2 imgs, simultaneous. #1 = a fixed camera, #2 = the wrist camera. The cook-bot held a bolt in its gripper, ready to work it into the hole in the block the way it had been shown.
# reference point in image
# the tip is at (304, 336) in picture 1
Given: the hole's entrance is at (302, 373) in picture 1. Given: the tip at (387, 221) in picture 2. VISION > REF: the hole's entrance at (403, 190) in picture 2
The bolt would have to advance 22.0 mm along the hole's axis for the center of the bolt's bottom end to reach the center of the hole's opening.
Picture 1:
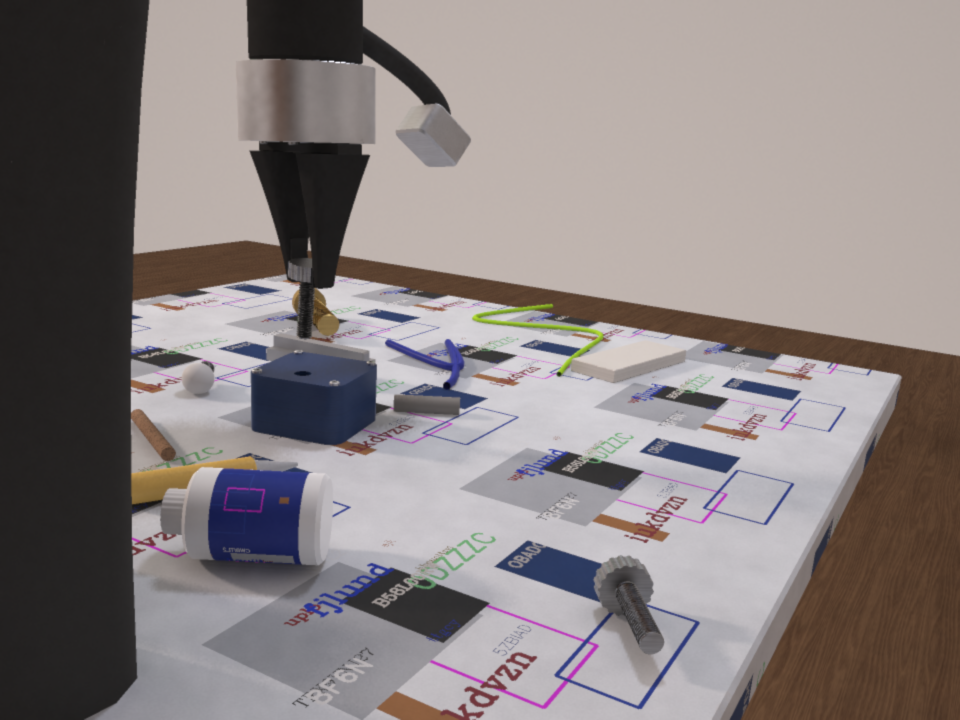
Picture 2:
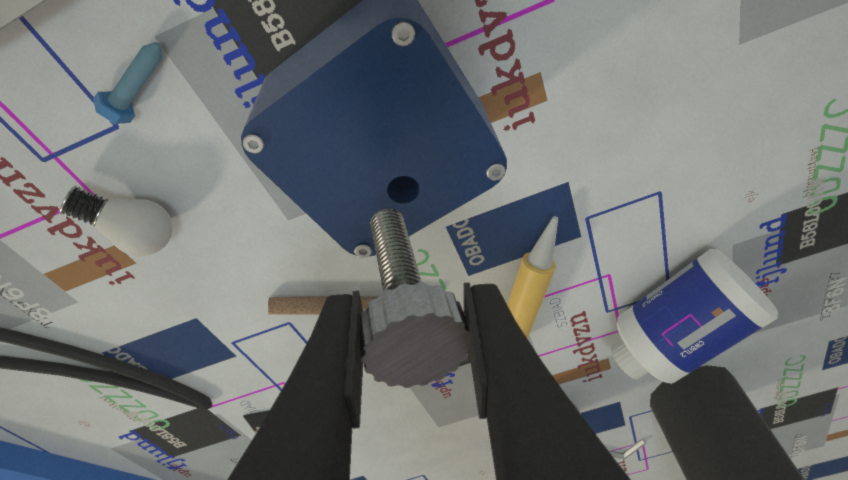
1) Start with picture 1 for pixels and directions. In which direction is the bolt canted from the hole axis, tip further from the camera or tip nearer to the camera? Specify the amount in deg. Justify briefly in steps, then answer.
If it were straight, the bolt would be seen about 76° from end-on
It's seen about 71° from end-on
Its back end leans 76 - 71 = 5° nearer to the camera, so its tip points further from the camera
=> Further, 5°
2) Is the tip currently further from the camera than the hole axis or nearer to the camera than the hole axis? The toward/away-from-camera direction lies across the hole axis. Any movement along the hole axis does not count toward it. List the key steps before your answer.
Picture 1: tip at (304, 336), hole at (302, 373)
Picture 2: tip at (387, 221), hole at (403, 190)
Let g be the gap along the axis, d the offset away from picture 1's camera, and s the offset to the right in picture 1
s ≈ 0.7 mm
In picture 1 it looks 23.1 mm out along the axis: 0.96 g + 0.28 d = 23.1
In picture 2 it looks -5.7 mm across the axis (right is positive): -0.85 d + 0.52 s = -5.7
Solving: g = 22.0 mm, d = 7.1 mm
=> Further
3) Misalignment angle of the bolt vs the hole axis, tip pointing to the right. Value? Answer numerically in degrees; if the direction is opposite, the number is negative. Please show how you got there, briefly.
Tip at (304, 336)
30 mm back along its center line: (306, 291)
If it were straight, that would be at (304, 290)
The difference has a component of 2.6 px to the right
At about 1.64 px/mm, that's 2.6 / 1.64 = 1.6 mm
Its back end leans asin(1.6 / 30) = 3° that way, so its tip points to the left
=> -3
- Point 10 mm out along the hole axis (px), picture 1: (302, 358)
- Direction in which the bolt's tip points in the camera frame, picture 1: [-0.13, 0.93, 0.34]
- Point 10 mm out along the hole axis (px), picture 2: (405, 207)
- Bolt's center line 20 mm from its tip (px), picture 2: (397, 266)
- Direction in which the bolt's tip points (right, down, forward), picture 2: [-0.19, -0.61, 0.77]
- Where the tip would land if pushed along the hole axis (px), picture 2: (384, 180)
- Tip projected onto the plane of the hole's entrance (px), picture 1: (303, 370)
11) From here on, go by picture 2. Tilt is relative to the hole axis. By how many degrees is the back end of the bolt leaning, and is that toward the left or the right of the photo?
6°, toward the right.
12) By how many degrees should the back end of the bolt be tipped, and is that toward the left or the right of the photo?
6°, toward the left.
